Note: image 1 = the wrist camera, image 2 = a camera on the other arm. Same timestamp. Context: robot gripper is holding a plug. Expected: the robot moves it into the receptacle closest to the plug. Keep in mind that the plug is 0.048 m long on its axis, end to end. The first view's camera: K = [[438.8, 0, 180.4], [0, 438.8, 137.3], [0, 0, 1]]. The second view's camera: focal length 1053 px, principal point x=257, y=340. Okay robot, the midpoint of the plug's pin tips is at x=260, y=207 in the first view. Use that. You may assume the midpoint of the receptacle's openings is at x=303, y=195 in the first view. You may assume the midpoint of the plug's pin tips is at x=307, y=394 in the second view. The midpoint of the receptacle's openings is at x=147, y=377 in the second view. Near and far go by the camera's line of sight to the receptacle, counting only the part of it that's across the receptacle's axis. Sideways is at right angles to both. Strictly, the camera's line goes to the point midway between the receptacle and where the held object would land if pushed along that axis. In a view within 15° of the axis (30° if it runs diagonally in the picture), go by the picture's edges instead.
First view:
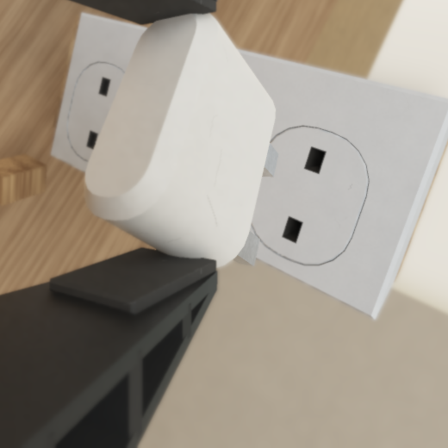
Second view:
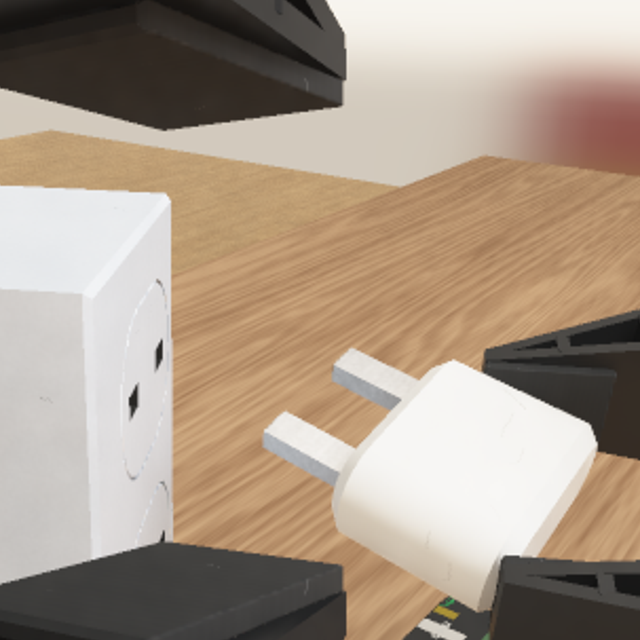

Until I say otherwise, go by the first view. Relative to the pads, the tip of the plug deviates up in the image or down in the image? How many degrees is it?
Down, 29.5°
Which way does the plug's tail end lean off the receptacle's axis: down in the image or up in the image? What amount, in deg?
Up, 28.6°
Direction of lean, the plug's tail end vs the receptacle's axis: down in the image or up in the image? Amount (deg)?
Up, 28.6°
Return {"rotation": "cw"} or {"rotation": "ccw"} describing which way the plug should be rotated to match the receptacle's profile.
{"rotation": "cw"}
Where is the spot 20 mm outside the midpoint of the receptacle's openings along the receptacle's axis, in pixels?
x=279, y=204
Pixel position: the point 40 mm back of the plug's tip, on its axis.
x=169, y=121
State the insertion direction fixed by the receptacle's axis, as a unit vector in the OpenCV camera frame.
[0.55, 0.00, 0.84]
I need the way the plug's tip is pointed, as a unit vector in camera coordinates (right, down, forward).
[0.53, 0.49, 0.69]
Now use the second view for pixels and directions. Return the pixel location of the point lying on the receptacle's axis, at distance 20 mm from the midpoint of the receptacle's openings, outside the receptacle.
x=255, y=384
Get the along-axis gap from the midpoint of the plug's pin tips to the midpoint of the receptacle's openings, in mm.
29.5 mm
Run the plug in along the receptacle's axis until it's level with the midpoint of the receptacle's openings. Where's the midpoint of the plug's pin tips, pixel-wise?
x=147, y=383
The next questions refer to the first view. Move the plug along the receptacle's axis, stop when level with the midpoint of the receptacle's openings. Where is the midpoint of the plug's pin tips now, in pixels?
x=299, y=193
